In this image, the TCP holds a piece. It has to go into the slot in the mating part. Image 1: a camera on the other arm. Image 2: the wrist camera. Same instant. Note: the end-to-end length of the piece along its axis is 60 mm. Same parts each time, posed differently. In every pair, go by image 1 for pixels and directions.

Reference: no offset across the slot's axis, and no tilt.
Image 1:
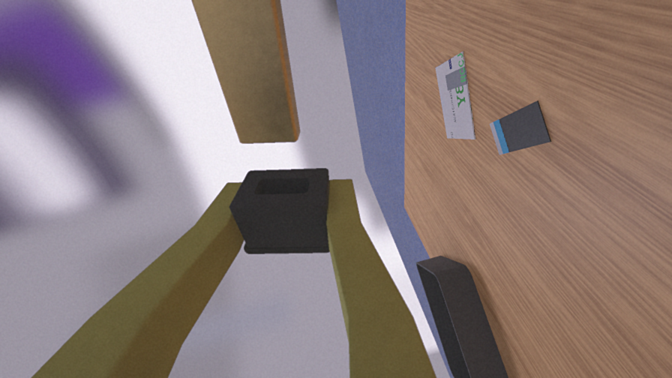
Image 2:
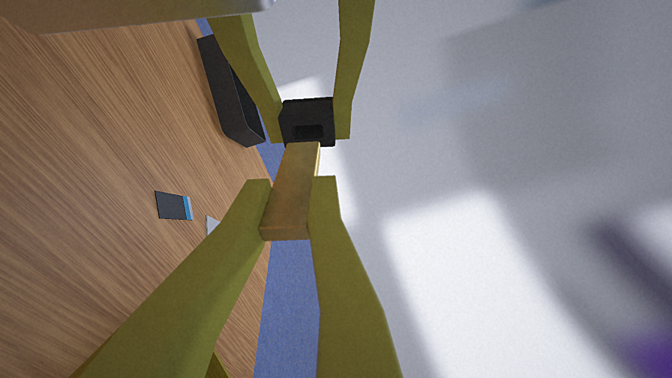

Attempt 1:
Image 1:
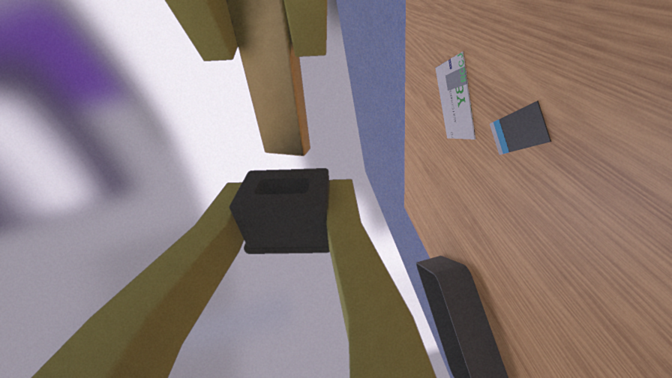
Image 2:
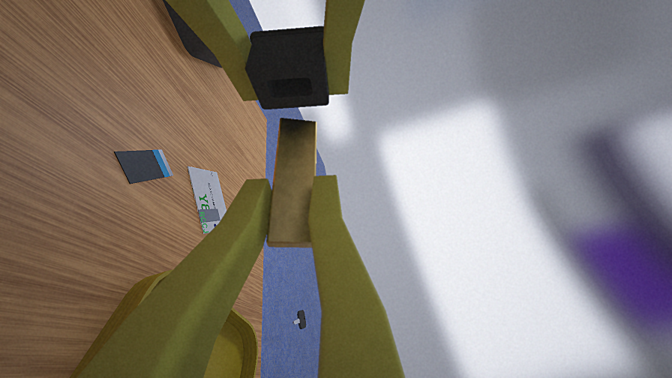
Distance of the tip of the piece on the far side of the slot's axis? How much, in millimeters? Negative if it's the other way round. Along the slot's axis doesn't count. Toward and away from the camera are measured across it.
16.5

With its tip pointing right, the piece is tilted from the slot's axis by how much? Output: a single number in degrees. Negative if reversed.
-1

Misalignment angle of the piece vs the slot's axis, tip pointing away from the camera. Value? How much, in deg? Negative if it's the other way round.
-3

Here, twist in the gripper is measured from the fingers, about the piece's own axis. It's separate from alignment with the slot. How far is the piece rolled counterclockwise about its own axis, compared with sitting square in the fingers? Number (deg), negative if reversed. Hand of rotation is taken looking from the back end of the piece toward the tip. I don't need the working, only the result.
-14
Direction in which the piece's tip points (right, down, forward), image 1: [0.05, 0.81, 0.59]

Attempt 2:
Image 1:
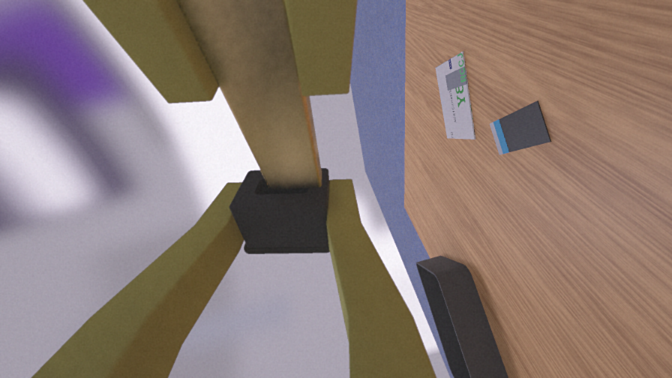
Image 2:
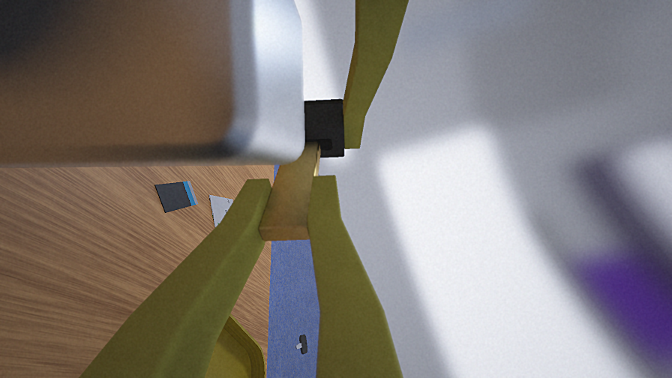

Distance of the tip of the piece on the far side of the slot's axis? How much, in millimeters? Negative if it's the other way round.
-3.3

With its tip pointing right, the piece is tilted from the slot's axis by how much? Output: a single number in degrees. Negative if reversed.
5

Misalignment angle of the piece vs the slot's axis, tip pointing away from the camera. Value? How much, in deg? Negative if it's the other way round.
15

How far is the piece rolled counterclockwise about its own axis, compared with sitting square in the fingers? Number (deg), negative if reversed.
0
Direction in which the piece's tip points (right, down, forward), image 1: [0.05, 0.57, 0.82]

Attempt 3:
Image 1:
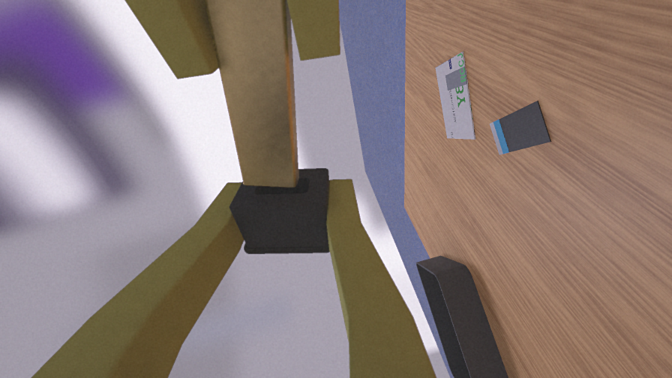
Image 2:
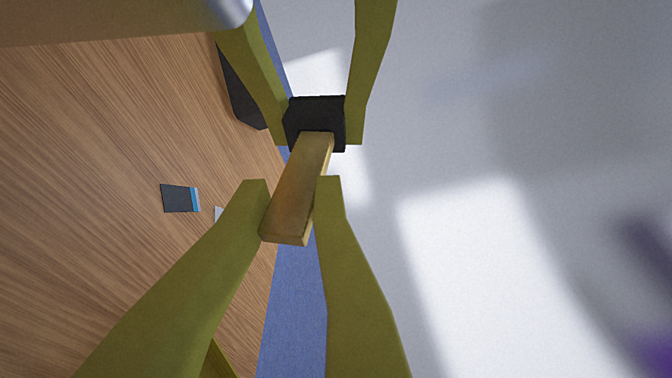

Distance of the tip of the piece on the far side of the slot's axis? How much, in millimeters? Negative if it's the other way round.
-1.1

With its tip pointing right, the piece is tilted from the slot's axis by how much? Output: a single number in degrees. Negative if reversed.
-7

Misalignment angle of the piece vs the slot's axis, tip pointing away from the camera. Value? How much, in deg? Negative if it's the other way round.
-3

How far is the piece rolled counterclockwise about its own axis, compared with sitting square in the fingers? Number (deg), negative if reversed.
1
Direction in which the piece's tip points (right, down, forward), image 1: [-0.05, 0.83, 0.56]

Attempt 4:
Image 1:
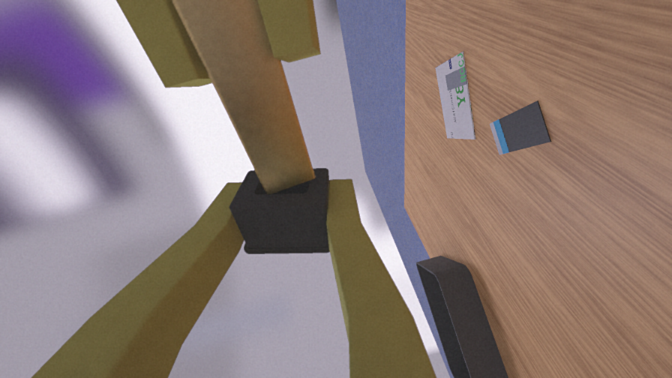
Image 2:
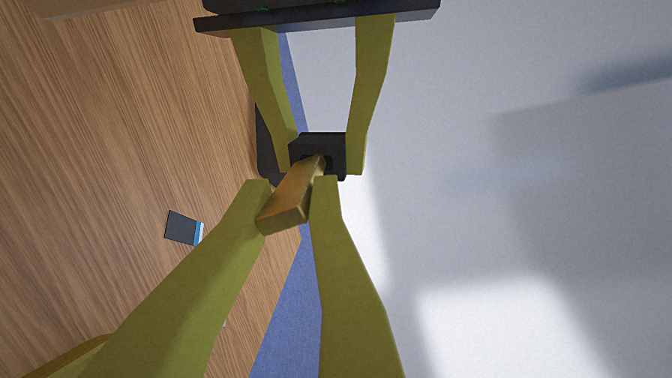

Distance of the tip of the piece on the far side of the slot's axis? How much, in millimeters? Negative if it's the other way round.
-1.0

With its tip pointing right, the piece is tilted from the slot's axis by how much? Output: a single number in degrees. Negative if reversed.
7

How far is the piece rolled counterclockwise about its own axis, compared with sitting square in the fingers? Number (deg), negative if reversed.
19
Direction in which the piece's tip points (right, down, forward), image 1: [0.18, 0.76, 0.62]

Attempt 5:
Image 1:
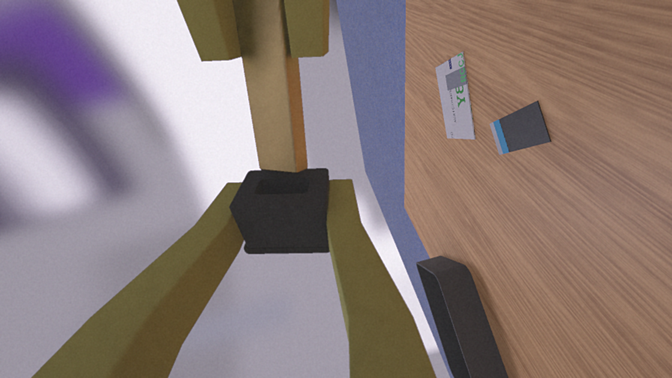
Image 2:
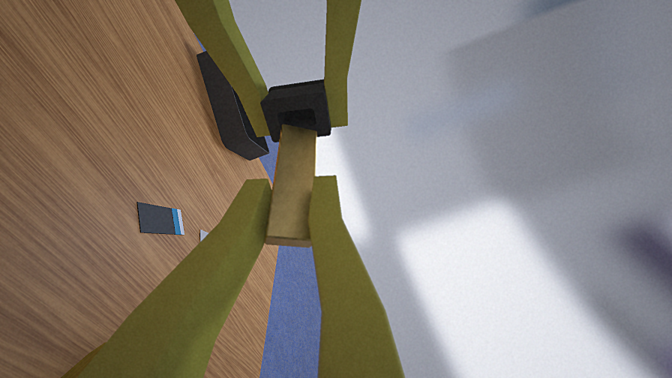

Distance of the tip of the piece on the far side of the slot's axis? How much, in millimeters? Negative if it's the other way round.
5.6

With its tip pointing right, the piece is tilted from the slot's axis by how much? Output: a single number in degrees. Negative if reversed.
-6

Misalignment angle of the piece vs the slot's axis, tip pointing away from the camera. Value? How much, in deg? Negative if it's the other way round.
-18

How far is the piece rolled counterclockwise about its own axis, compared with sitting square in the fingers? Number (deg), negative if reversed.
-21
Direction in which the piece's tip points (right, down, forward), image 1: [0.04, 0.94, 0.34]
